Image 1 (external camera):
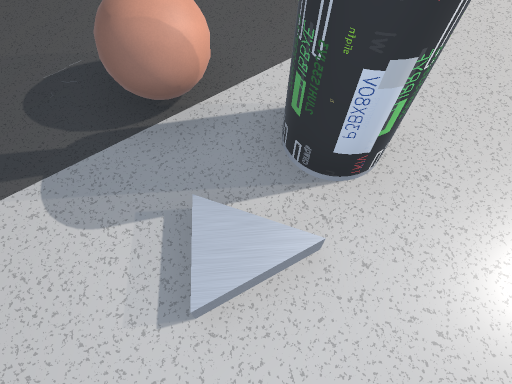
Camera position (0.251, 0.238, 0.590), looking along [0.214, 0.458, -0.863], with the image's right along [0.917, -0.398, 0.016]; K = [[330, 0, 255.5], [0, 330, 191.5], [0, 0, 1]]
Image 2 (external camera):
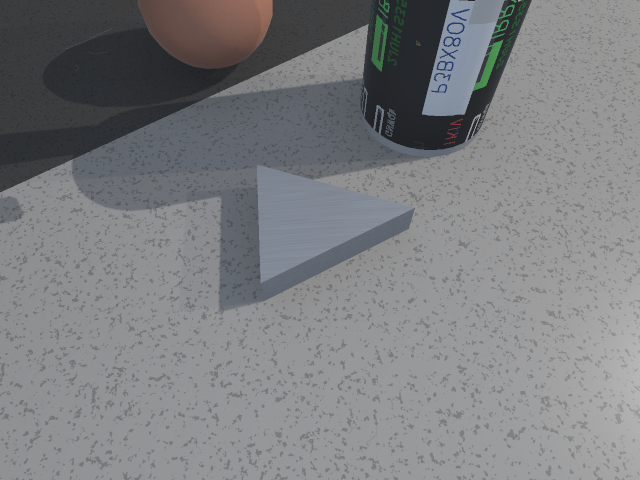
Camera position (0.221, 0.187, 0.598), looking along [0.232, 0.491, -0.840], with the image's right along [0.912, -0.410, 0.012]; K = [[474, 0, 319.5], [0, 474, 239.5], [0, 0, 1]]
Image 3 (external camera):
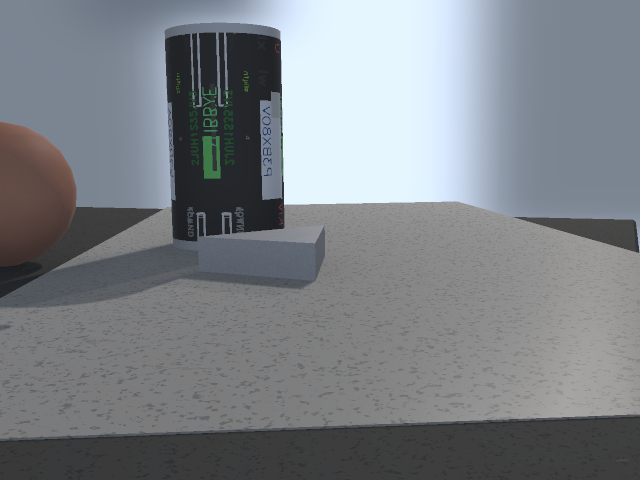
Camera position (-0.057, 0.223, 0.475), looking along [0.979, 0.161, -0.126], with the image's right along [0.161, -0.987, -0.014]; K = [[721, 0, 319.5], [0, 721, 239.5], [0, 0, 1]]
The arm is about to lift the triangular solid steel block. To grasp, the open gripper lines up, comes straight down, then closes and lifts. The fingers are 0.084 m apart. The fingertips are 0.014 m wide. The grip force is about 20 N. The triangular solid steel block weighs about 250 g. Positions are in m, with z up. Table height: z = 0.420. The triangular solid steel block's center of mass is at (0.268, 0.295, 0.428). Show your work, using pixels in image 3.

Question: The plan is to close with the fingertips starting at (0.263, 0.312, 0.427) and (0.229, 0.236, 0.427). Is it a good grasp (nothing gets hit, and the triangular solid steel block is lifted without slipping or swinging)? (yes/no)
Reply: Open fingertips: (242, 255) and (405, 270)
Their height above the table: 0.007 m
Way in: a finger hits the triangular solid steel block at (230, 236).
Answer: no
